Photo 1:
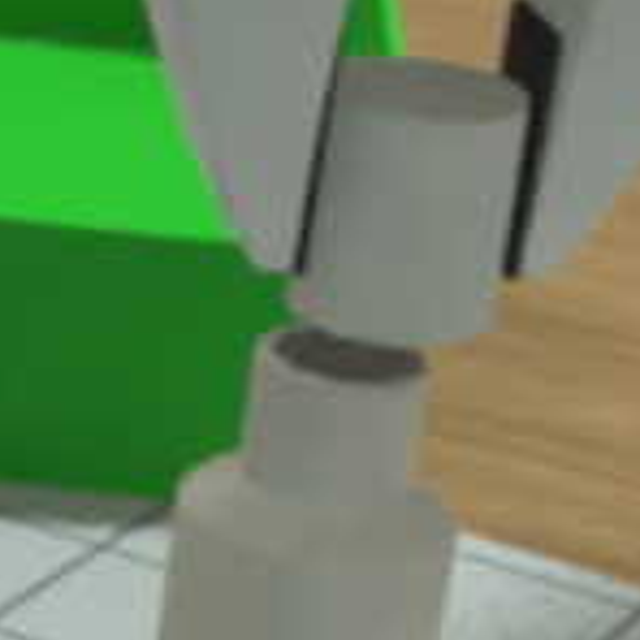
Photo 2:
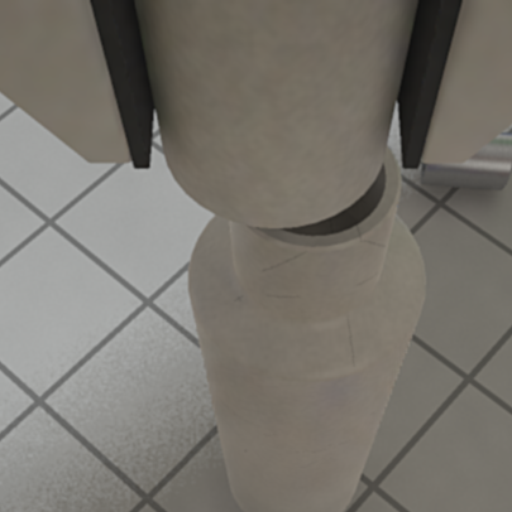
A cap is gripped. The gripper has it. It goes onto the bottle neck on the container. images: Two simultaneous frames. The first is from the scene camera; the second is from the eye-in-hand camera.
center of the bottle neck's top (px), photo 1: [343, 354]
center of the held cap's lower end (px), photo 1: [388, 310]
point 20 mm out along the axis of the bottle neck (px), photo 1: [375, 160]
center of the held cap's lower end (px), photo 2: [274, 137]
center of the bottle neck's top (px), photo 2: [313, 175]
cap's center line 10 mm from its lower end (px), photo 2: [275, 39]
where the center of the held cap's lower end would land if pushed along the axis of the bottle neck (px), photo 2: [274, 174]
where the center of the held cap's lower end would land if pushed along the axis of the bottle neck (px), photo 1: [380, 355]
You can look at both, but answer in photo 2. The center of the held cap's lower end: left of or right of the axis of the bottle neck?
left
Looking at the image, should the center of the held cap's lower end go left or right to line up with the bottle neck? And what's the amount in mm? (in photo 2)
right, 3.9 mm
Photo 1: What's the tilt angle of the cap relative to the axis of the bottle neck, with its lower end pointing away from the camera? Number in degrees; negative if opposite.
0.2
